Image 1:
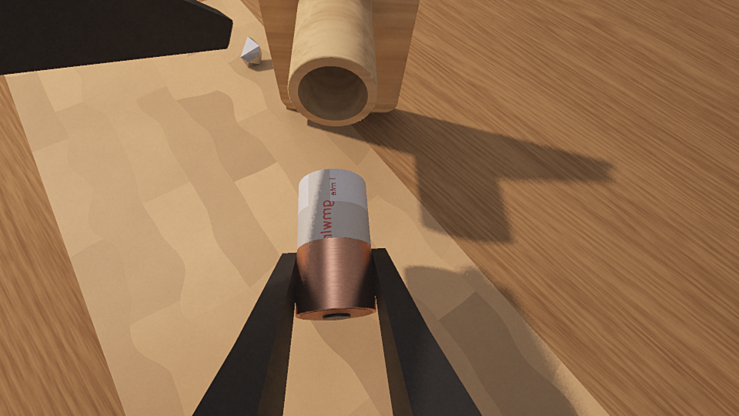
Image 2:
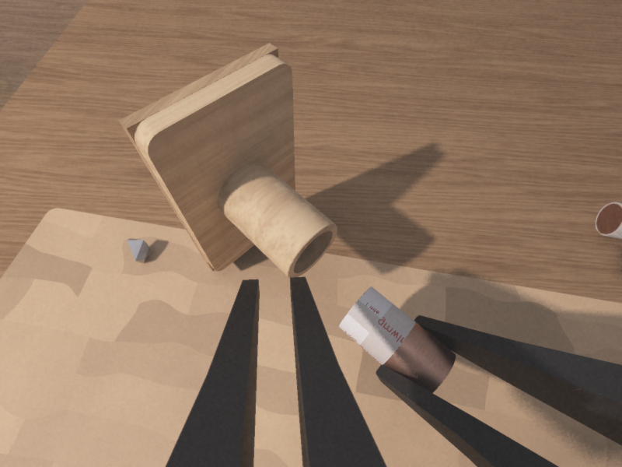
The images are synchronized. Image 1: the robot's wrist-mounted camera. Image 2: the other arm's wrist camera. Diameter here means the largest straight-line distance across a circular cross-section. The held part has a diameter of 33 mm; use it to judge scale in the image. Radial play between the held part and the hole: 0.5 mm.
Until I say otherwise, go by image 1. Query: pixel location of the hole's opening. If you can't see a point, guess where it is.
[333, 96]

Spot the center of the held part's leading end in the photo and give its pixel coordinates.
[332, 186]

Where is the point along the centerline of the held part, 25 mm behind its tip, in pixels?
[334, 233]

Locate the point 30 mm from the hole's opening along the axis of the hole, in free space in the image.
[331, 145]

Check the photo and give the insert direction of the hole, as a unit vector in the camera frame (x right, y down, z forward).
[-0.03, -0.89, 0.45]

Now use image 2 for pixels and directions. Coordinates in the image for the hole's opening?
[313, 252]

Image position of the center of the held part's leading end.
[355, 306]

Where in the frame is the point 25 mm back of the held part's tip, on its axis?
[387, 333]

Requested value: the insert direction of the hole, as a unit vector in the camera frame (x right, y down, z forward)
[-0.71, -0.62, 0.33]

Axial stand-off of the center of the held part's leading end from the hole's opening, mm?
38.1 mm

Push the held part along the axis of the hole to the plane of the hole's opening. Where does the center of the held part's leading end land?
[312, 267]

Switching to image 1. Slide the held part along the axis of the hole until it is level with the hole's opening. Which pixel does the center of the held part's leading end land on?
[334, 127]

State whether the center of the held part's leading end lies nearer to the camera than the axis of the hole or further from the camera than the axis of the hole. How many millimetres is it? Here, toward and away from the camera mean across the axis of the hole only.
22.4 mm further

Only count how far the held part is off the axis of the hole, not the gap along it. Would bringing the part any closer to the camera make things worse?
No

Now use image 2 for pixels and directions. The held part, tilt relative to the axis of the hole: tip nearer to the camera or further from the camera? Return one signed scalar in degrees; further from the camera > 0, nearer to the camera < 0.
-1
